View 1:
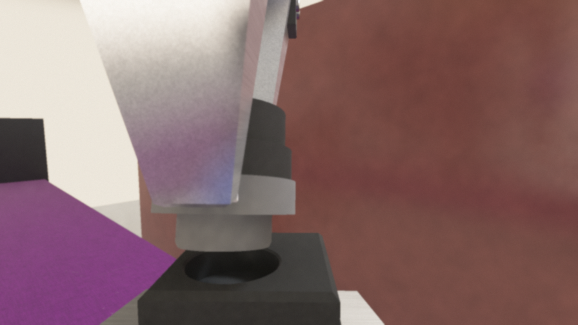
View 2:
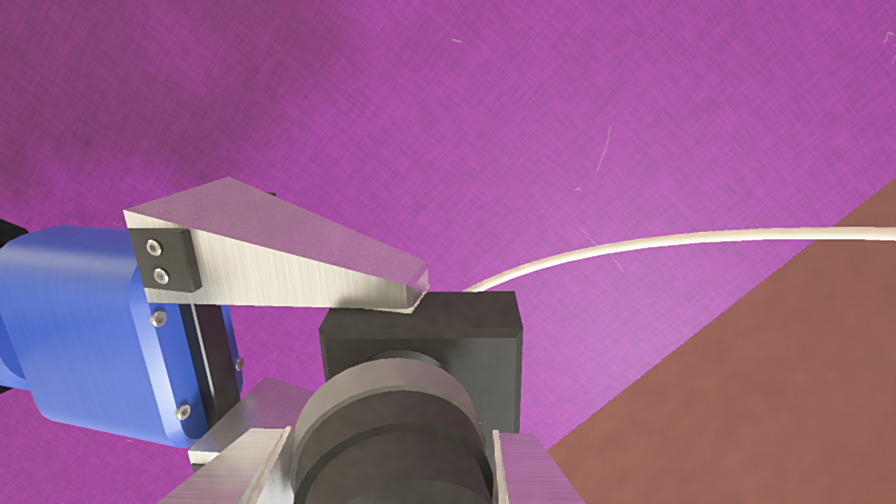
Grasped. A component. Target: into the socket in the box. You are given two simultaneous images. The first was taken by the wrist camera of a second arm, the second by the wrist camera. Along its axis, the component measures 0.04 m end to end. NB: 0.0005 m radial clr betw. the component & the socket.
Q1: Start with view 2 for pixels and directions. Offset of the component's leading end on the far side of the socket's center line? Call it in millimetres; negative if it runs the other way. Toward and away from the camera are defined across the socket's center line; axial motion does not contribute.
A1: -0.8
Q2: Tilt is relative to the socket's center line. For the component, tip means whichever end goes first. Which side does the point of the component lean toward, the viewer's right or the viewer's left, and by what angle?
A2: The viewer's left, 13°
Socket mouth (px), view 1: (233, 261)
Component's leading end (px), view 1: (224, 245)
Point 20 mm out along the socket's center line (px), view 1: (232, 197)
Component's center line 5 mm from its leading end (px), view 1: (225, 228)
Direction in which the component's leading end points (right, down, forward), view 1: [-0.01, 0.99, -0.15]
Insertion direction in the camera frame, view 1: [0.00, 1.00, 0.09]
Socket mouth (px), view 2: (402, 398)
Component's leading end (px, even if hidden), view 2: (384, 409)
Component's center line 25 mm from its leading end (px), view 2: (395, 490)
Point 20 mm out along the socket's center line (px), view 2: (392, 456)
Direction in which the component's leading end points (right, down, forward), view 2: [-0.21, -0.35, 0.91]
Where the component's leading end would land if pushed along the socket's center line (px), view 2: (387, 393)
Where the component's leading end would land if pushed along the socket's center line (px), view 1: (224, 266)
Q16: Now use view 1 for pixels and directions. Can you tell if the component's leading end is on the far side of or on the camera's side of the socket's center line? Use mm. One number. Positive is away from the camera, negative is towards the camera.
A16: -3.3
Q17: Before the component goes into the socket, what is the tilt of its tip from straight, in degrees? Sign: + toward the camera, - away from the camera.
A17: +13°
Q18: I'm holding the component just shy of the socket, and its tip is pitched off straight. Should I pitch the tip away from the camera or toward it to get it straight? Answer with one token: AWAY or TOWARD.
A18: AWAY
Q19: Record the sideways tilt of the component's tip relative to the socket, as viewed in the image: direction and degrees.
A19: Left, 3°
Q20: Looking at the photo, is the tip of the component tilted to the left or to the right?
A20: To the left.
